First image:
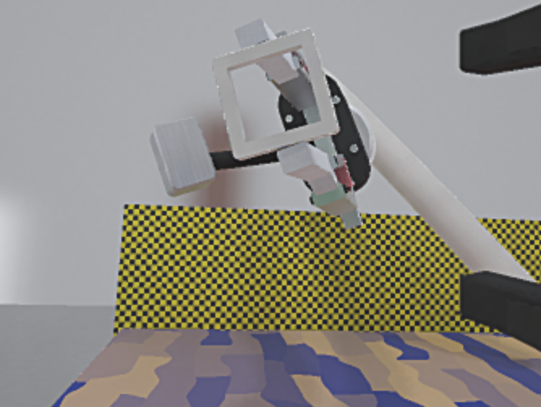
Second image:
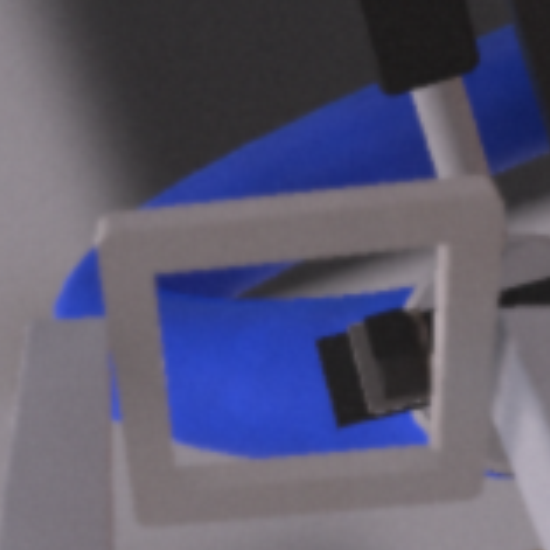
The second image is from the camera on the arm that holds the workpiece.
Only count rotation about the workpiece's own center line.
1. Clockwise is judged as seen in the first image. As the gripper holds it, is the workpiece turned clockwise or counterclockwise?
Clockwise

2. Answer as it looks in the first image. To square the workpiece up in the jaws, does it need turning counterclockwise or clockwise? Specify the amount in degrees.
Counterclockwise, 5°
